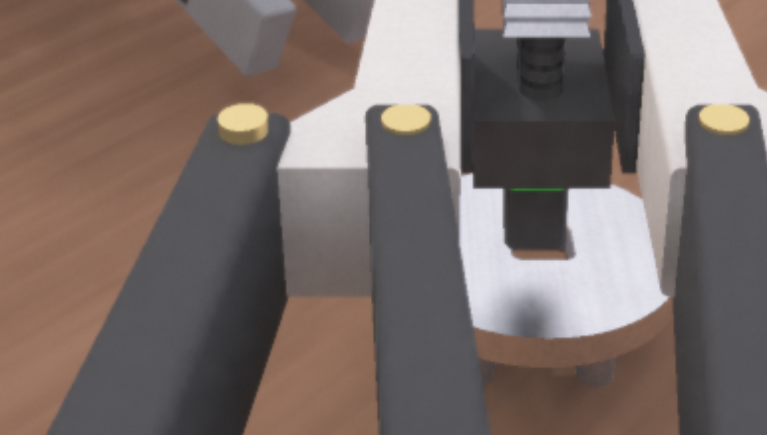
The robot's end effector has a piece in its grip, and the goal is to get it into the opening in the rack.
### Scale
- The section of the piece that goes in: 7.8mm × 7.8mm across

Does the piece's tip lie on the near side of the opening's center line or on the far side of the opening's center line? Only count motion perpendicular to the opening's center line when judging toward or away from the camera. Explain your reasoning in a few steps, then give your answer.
Leading end at x=533, y=231, opening at x=541, y=241
Gap along the axis ≈ 6.0 mm
Pushed straight in, it lands at x=531, y=270
Its miss has a component of 29.4 px to the near side
Scale that way ≈ 4.38 px/mm
Offset = 29.4 / 4.38 = 6.7 mm
Answer: near side

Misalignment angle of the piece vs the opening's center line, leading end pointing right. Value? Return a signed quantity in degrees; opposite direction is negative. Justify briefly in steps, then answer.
Leading end at x=533, y=231
30 mm back along its center line: x=541, y=26
If it were straight, that would be at x=547, y=18
The difference has a component of 5.4 px left
At about 8.51 px/mm, that's 5.4 / 8.51 = 0.6 mm
Its tail end leans asin(0.6 / 30) = 1° that way, so its leading end points right
Answer: 1

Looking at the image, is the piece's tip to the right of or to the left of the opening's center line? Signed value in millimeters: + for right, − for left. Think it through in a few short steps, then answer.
Leading end at x=533, y=231, opening at x=541, y=241
Gap along the axis ≈ 6.0 mm
Pushed straight in, it lands at x=531, y=270
Its miss has a component of 8.1 px left
Scale that way ≈ 7.64 px/mm
Offset = 8.1 / 7.64 = 1.1 mm
Answer: -1.1

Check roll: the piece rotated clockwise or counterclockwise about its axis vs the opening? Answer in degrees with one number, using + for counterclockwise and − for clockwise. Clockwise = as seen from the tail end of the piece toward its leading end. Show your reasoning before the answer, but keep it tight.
Across its leading end, its midline runs from x=503, y=231 to x=564, y=231
Matched to the opening, that would run from x=503, y=231 to x=564, y=230
So it's rolled about 2° clockwise
Answer: -2

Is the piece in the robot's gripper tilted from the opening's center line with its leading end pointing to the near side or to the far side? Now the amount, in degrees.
far side, 4°

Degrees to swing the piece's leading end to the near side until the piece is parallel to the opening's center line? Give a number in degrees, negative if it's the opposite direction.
4
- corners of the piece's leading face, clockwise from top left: x=502, y=212, x=562, y=212, x=566, y=250, x=504, y=250
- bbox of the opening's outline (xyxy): [508, 223, 575, 259]
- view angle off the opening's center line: 56°
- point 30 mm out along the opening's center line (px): x=554, y=39
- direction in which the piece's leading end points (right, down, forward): [0.00, 0.87, 0.50]
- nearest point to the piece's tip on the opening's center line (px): x=543, y=203
